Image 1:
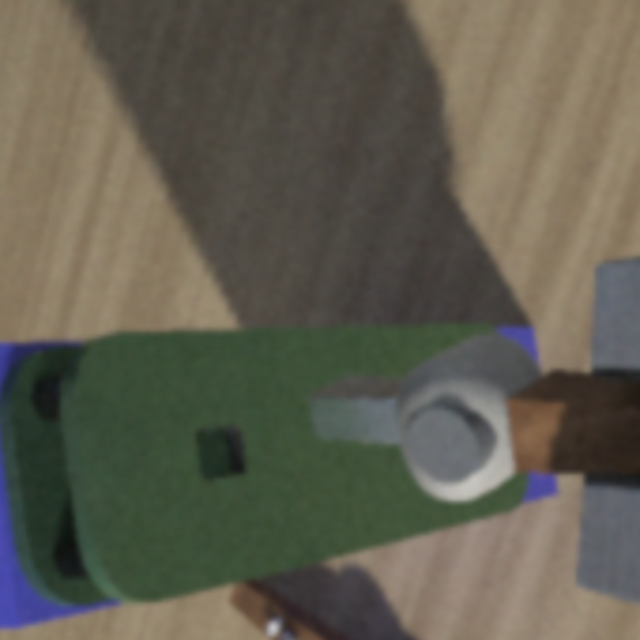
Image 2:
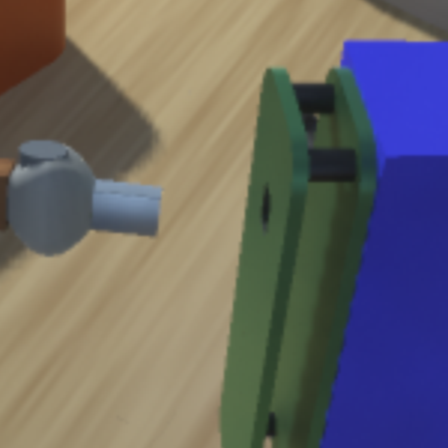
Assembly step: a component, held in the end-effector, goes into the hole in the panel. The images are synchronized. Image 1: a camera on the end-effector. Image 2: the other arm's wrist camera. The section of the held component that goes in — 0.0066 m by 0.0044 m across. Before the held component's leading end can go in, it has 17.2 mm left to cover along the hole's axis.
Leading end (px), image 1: (331, 405)
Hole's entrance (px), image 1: (221, 452)
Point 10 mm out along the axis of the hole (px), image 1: (293, 441)
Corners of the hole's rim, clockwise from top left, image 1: (195, 431), (240, 426), (247, 472), (202, 479)
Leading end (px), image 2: (159, 212)
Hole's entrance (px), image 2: (265, 209)
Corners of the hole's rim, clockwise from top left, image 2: (265, 180), (270, 201), (265, 237), (260, 216)
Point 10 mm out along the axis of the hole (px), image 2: (202, 210)
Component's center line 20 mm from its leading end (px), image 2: (28, 197)
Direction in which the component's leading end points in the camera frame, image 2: [0.99, 0.11, 0.04]
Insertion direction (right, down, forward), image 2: [0.99, -0.03, 0.17]
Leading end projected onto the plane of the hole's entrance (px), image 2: (270, 210)
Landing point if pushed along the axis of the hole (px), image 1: (204, 426)
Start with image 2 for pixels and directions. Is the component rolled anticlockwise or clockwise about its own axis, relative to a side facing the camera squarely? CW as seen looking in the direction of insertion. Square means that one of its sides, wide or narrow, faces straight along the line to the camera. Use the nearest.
Clockwise
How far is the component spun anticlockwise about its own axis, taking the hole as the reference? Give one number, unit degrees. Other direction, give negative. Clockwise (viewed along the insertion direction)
14.5
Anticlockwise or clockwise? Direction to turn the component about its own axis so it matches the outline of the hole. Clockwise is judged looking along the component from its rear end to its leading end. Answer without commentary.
Clockwise
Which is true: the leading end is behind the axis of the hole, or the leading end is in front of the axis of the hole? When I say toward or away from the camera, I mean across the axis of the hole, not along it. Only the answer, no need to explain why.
In front
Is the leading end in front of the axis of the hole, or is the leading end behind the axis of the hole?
In front
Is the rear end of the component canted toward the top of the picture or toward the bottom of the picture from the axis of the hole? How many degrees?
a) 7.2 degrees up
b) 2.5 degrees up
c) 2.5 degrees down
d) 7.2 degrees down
a
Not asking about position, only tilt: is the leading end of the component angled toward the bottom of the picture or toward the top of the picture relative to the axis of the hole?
Down
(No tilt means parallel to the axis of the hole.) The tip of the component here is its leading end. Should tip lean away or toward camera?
away
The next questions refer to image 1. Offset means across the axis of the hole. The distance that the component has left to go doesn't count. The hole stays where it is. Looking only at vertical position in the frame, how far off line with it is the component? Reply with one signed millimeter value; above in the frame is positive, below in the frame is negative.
+3 mm
